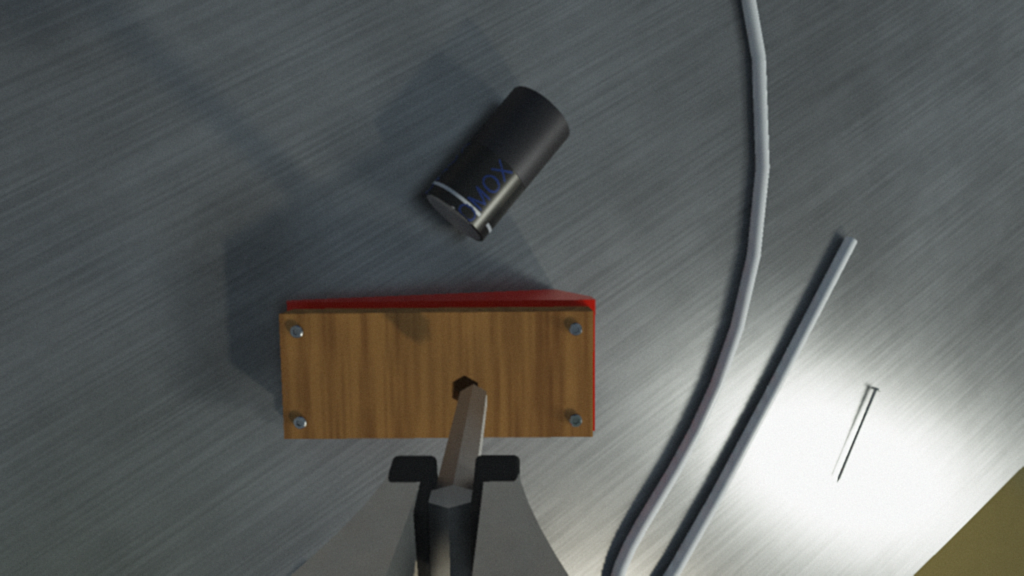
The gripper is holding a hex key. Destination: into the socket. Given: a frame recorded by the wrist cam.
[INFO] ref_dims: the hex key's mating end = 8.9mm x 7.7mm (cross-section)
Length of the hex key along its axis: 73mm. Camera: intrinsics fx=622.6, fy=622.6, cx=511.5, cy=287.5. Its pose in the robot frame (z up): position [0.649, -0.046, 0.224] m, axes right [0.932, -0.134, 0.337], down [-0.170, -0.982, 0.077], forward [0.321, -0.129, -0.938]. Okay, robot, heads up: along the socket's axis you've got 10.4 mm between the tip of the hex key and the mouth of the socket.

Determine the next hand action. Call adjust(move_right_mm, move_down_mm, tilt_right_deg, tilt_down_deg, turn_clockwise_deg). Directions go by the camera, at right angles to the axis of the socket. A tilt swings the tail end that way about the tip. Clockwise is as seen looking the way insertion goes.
adjust(-3.6, 0.3, 0, -4, 0)

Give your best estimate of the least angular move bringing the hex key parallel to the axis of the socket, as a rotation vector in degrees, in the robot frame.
[-4, 0, -1]

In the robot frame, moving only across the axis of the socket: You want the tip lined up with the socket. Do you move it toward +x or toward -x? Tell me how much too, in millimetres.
-x, 3.3 mm

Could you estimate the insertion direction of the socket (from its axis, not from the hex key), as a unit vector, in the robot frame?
[0.34, -0.05, -0.94]

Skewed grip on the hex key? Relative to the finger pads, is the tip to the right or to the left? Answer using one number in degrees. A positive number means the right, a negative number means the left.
0

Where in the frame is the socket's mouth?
(464, 390)

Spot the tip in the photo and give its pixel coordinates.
(473, 398)

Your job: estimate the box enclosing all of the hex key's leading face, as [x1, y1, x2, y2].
[462, 386, 485, 409]

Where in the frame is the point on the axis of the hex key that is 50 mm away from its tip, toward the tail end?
(459, 474)

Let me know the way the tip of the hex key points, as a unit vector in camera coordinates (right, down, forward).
[0.00, -0.15, 0.99]

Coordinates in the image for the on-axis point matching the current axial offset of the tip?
(461, 399)

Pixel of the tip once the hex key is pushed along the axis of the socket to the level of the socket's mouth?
(476, 389)

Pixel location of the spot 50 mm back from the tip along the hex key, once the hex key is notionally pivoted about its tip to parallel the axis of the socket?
(458, 458)
